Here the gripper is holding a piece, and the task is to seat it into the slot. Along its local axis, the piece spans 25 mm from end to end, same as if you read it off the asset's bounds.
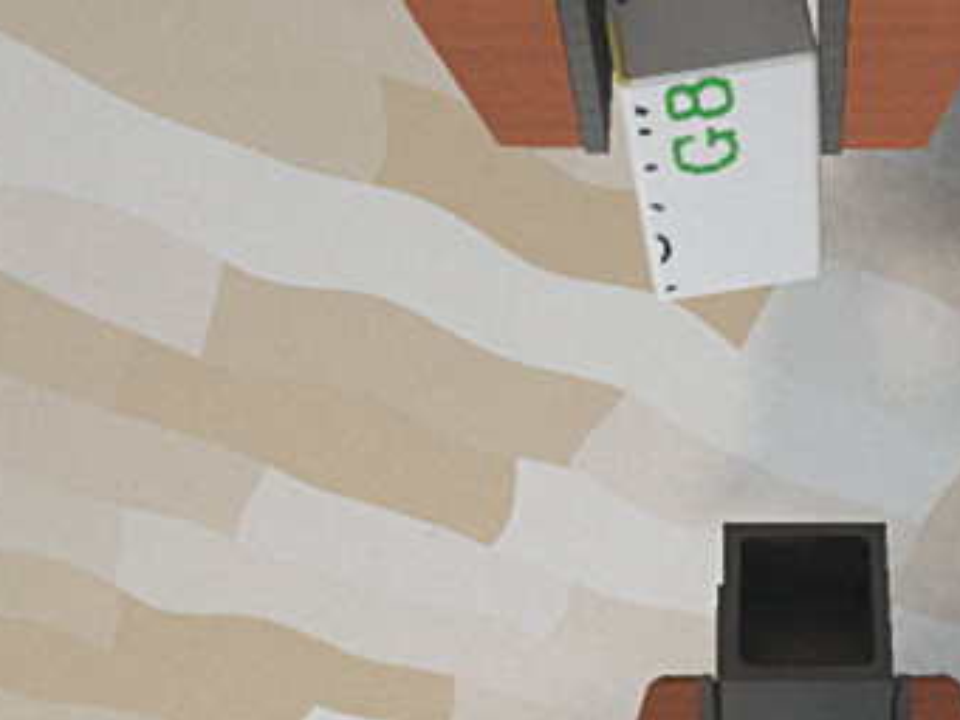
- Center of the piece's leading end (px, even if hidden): (726, 209)
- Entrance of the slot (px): (806, 599)
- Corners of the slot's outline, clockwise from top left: (739, 535), (870, 535), (876, 666), (738, 667)
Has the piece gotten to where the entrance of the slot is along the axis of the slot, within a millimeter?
No
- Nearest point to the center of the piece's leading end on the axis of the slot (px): (817, 207)
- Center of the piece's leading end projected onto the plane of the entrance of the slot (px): (740, 601)
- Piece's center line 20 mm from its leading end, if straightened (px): (718, 6)
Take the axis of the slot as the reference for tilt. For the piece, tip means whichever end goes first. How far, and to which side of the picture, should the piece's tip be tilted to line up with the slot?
2.8° to the left
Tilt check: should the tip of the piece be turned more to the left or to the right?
left
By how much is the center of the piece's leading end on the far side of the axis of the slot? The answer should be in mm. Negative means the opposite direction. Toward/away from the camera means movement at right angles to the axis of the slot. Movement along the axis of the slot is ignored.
-0.4
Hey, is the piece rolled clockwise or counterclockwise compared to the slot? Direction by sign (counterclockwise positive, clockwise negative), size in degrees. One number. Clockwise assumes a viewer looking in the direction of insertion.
+8.4
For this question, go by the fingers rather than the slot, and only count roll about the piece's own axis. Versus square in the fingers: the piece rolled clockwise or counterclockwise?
Counterclockwise
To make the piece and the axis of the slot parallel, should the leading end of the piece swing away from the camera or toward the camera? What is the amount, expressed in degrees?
Toward, 8.0°
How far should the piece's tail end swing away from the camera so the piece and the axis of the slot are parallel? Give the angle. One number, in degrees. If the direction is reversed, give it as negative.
+8.0
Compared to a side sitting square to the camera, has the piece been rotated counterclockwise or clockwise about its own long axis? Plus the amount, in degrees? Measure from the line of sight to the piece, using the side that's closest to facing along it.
Counterclockwise, 3.4°
